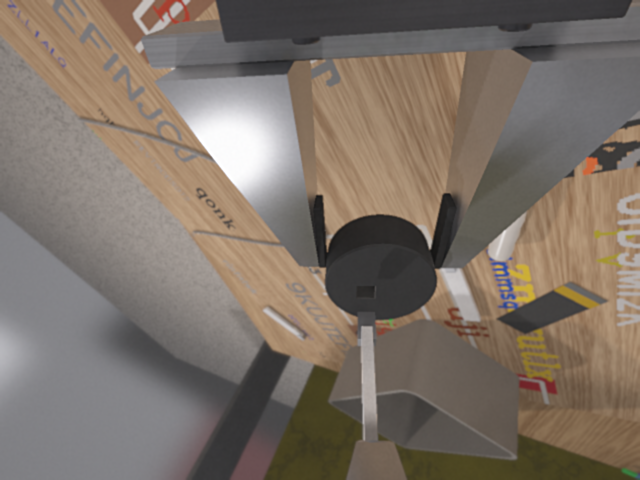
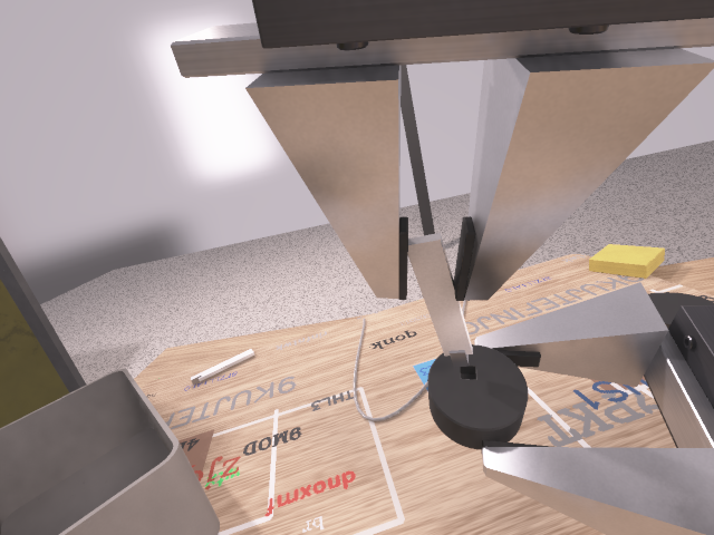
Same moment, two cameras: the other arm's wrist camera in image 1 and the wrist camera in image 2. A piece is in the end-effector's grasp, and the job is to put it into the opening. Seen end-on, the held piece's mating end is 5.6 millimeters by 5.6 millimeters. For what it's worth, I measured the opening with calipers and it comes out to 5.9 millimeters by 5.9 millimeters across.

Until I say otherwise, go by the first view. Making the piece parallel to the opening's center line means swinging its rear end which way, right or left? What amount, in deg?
0 deg
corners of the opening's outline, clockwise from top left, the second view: (460, 365), (475, 366), (476, 379), (460, 378)
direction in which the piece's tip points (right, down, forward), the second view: [0.36, 0.73, 0.59]
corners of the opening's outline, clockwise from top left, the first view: (357, 286), (375, 286), (374, 298), (357, 298)
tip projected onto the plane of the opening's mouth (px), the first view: (365, 297)
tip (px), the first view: (365, 315)
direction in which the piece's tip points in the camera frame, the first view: [0.06, -0.78, 0.63]
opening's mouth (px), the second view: (468, 372)
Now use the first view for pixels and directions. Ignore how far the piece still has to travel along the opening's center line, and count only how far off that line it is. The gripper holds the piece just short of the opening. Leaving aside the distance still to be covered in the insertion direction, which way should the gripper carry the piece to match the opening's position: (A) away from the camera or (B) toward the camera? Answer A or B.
B
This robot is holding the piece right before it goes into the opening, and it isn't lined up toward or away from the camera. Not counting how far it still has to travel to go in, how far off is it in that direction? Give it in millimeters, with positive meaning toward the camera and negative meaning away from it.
-2.8 mm
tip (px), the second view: (461, 360)
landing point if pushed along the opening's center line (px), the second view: (460, 371)
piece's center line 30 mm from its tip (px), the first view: (369, 419)
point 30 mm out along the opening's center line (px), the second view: (471, 323)
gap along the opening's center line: 7.3 mm
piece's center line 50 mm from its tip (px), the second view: (430, 266)
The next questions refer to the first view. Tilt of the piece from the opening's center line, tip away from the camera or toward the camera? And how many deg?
toward, 11 deg
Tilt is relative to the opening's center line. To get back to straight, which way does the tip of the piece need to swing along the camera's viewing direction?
Away from the camera
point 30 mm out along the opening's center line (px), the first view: (369, 378)
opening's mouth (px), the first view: (365, 292)
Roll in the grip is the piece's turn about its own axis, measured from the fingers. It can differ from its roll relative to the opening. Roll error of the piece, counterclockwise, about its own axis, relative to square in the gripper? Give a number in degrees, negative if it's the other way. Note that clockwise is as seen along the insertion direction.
-4
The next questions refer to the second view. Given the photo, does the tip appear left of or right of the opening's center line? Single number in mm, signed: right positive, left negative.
-2.8
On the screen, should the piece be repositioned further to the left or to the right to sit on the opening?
It should be repositioned further to the right.
